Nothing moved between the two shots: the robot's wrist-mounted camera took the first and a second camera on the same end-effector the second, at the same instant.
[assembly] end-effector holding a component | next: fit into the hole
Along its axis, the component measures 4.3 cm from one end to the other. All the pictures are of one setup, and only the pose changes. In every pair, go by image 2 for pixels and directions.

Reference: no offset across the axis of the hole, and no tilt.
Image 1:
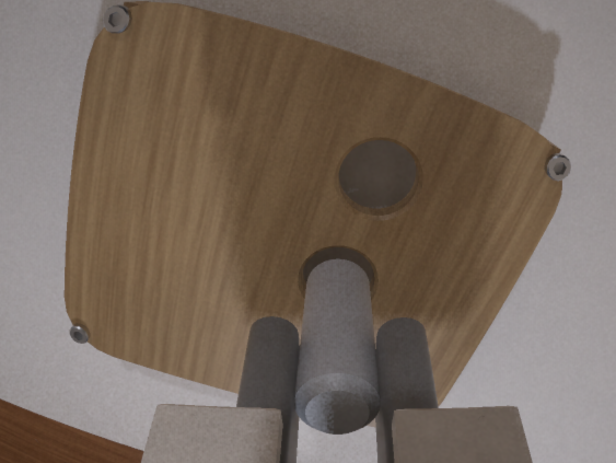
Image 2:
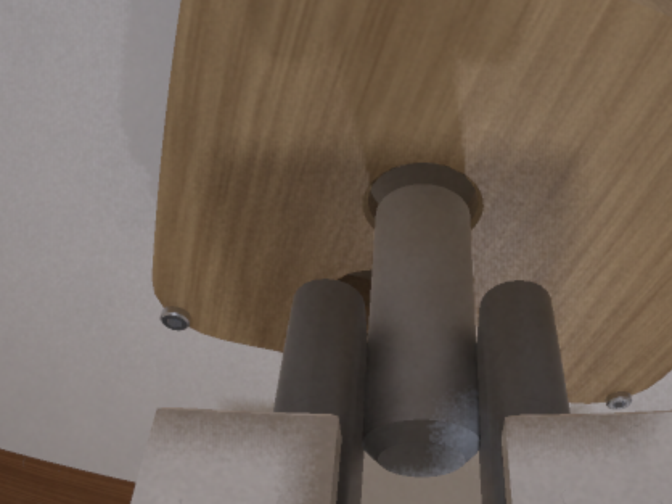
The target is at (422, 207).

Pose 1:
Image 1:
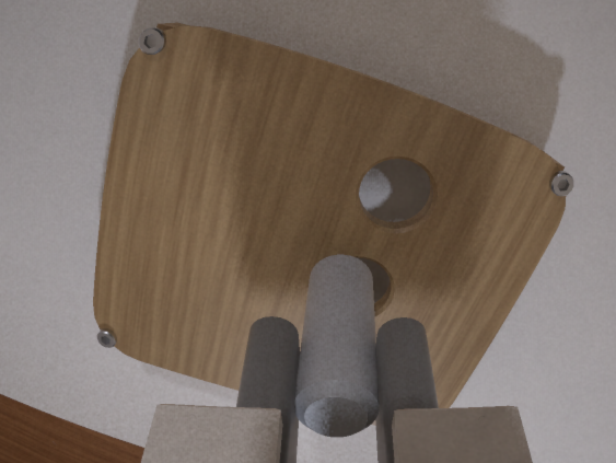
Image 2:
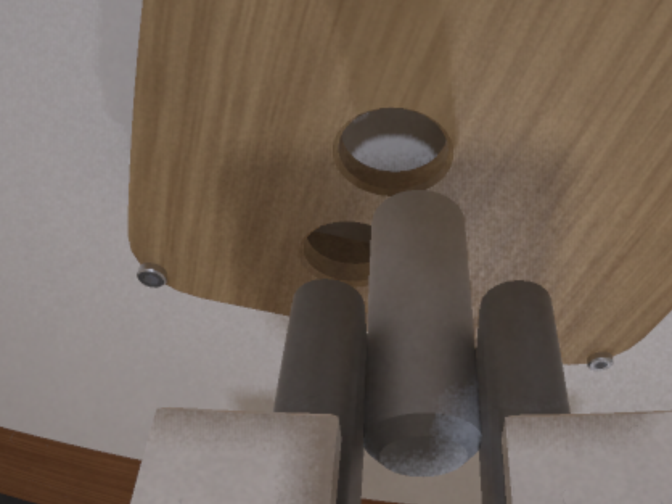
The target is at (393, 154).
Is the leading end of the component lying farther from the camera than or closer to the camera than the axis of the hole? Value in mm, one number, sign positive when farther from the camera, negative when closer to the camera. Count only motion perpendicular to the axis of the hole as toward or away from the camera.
7.4
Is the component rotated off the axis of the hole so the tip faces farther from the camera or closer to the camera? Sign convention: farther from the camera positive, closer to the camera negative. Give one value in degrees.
5

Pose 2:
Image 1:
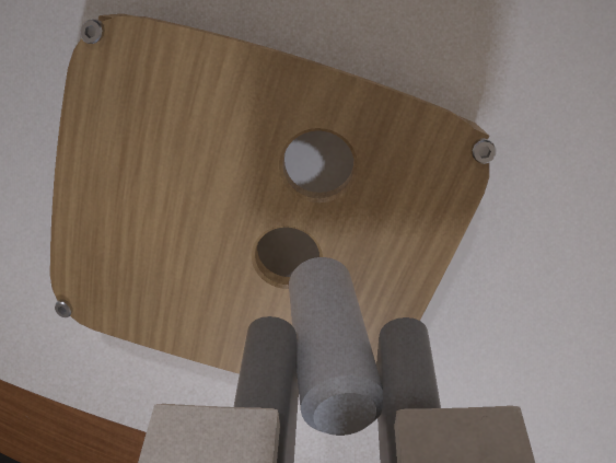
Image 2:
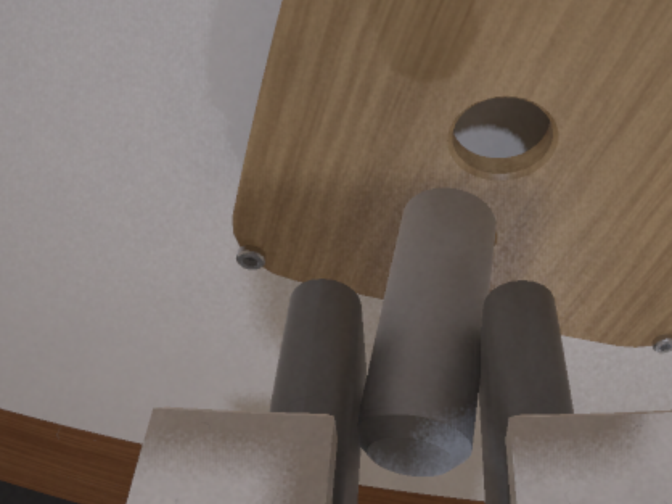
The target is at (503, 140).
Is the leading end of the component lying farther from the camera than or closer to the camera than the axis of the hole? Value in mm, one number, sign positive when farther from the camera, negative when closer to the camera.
1.4
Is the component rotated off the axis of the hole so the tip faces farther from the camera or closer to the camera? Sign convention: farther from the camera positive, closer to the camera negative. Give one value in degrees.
3

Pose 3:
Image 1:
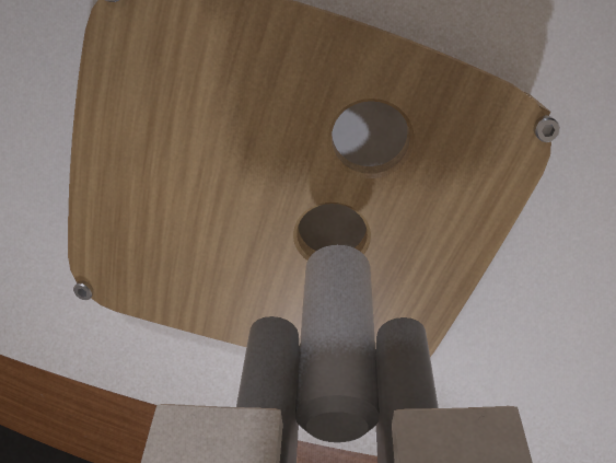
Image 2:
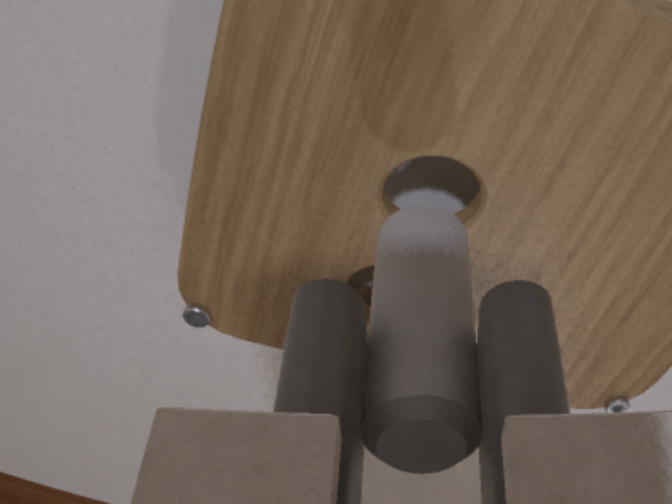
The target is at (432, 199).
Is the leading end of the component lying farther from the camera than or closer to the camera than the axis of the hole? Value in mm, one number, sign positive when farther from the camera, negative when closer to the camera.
-1.0
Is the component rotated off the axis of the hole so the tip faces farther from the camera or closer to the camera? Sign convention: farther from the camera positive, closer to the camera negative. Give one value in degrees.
6

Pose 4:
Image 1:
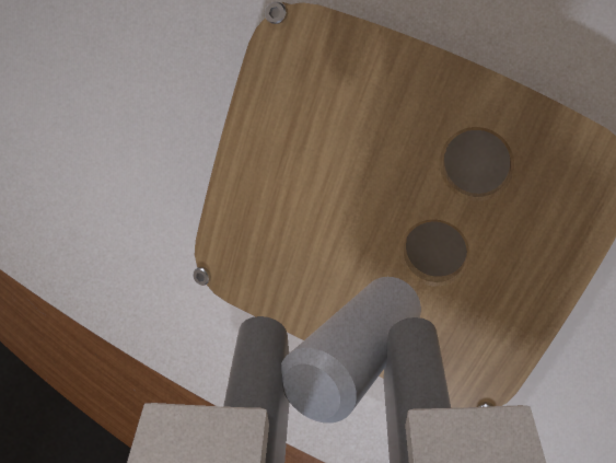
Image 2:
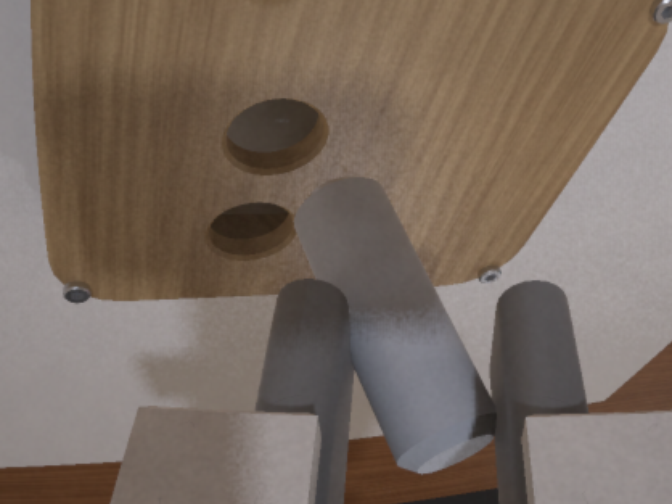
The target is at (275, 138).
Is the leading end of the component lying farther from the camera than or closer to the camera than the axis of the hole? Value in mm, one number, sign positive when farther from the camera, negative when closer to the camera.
-5.9
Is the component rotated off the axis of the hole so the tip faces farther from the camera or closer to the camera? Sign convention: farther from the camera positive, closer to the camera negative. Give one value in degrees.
-4
